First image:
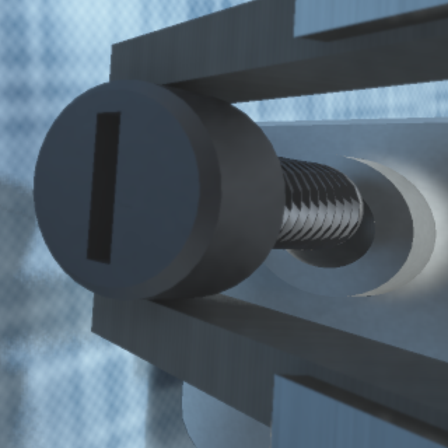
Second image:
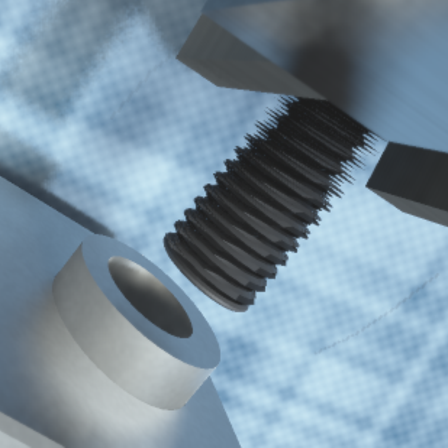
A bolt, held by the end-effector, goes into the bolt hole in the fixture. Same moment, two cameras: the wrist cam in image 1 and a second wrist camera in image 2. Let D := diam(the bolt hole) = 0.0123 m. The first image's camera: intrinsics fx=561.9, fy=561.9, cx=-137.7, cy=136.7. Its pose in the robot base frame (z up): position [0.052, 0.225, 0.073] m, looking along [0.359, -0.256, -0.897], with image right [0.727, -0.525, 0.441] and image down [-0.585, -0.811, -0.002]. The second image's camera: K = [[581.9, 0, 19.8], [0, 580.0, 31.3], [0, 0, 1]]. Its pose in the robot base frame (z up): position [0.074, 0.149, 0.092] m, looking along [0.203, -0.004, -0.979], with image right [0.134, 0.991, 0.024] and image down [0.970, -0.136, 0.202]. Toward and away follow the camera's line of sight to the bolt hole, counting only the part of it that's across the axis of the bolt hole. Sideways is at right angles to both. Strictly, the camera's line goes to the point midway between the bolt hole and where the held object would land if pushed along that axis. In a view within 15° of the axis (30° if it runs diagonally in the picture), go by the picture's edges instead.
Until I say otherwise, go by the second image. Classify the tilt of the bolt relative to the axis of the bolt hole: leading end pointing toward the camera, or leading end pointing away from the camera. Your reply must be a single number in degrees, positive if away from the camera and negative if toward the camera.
0
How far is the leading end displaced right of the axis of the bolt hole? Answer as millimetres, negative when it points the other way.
+3
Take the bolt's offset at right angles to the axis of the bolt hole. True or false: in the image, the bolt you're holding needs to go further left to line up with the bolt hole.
True
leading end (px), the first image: [311, 205]
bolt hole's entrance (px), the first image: [321, 223]
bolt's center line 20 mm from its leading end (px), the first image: [221, 197]
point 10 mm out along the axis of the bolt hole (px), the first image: [281, 221]
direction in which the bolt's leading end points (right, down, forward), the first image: [0.89, 0.10, 0.44]
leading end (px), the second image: [202, 274]
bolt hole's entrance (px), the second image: [149, 294]
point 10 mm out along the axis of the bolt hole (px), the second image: [199, 232]
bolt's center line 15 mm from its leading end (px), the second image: [283, 175]
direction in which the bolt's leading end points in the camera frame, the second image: [-0.56, 0.81, 0.15]
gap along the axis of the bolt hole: 6 mm
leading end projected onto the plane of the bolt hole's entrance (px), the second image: [169, 314]
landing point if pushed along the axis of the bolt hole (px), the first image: [336, 208]
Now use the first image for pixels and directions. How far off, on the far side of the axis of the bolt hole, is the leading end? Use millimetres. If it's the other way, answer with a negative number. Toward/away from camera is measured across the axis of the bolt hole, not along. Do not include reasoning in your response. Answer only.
-2
